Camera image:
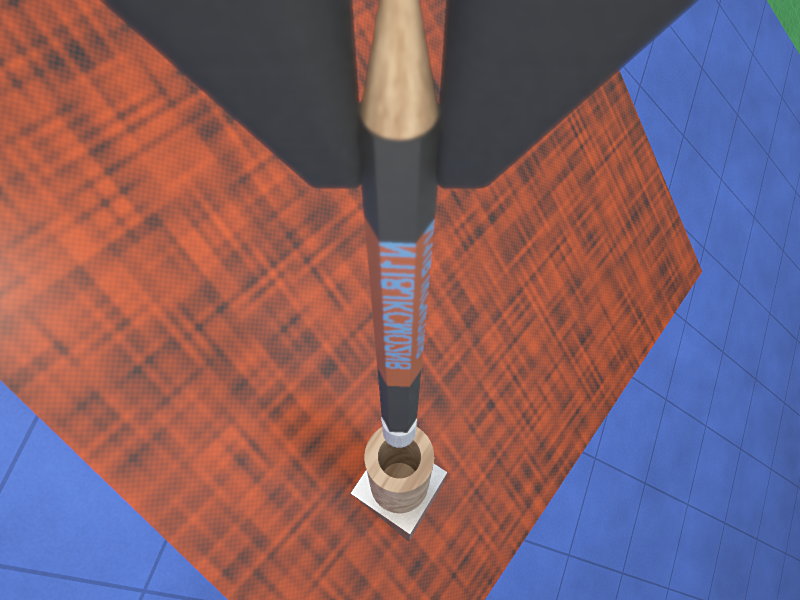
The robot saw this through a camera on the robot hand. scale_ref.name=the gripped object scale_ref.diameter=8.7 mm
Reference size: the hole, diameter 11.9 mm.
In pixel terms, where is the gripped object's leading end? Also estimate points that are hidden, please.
(399, 432)

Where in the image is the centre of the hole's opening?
(399, 456)

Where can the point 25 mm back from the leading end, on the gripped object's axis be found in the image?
(399, 402)

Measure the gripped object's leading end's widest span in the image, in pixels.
25

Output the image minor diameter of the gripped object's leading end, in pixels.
25

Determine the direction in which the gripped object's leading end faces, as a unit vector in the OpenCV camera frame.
[0.00, 0.47, 0.88]

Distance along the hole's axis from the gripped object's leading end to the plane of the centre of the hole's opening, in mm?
Unclear from nearly end-on: about 4 to 23 mm. A side view would help.

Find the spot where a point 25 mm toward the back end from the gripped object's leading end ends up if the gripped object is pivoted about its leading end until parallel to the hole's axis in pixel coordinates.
(399, 402)

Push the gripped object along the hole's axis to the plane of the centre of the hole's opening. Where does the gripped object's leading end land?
(399, 442)

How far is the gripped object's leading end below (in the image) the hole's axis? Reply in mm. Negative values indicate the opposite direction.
-4.0

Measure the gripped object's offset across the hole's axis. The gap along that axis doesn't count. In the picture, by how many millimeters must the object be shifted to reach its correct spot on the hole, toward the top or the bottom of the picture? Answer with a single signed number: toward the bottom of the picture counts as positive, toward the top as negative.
+4.0 mm

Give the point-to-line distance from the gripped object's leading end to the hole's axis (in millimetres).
4.0
